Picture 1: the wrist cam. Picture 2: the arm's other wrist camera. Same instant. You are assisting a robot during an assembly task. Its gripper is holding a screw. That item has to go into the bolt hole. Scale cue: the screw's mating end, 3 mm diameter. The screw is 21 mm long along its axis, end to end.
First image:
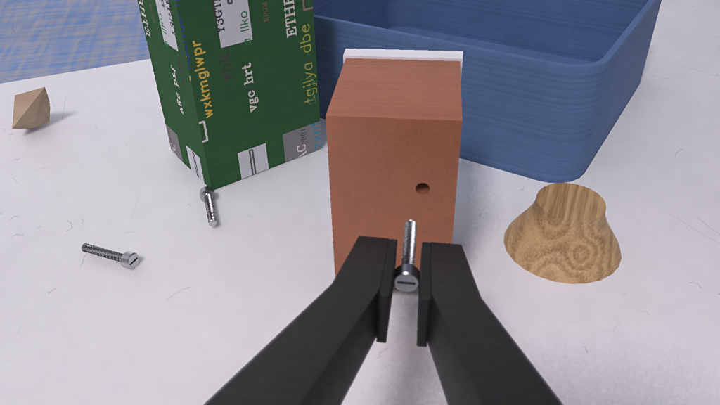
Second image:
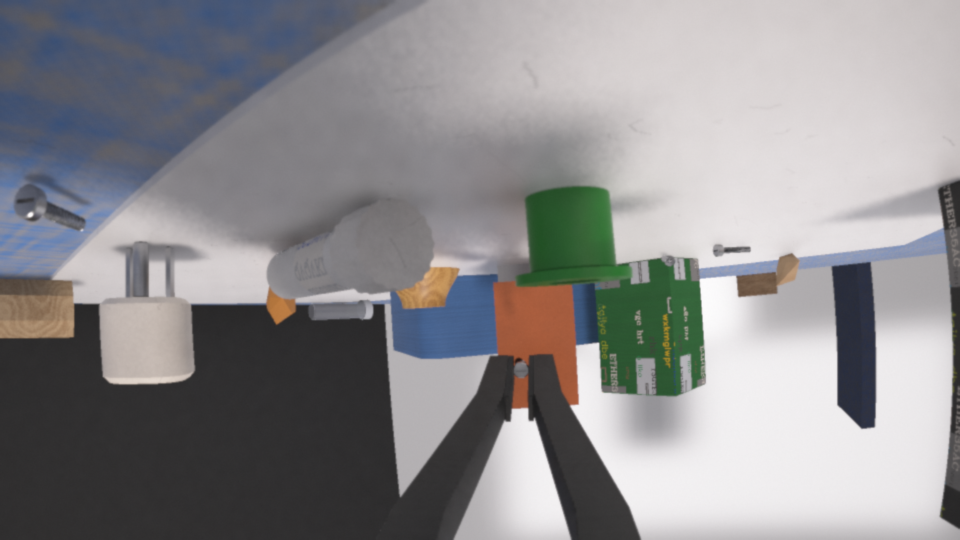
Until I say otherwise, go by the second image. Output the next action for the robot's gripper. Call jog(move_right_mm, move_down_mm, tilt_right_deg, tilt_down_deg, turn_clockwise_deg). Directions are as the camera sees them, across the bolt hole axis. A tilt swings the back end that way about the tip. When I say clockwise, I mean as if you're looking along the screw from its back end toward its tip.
jog(-2.2, 0.7, 0, 0, 0)
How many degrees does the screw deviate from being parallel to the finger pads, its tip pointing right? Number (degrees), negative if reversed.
0
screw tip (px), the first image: [411, 224]
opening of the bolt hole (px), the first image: [422, 188]
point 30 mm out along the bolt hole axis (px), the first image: [418, 263]
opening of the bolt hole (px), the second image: [518, 361]
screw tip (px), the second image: [522, 364]
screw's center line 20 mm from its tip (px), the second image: [521, 370]
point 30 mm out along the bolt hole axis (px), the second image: [515, 370]
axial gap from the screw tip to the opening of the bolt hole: 0.0149 m
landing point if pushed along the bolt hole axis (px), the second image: [524, 360]
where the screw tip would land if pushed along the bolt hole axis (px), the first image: [413, 190]
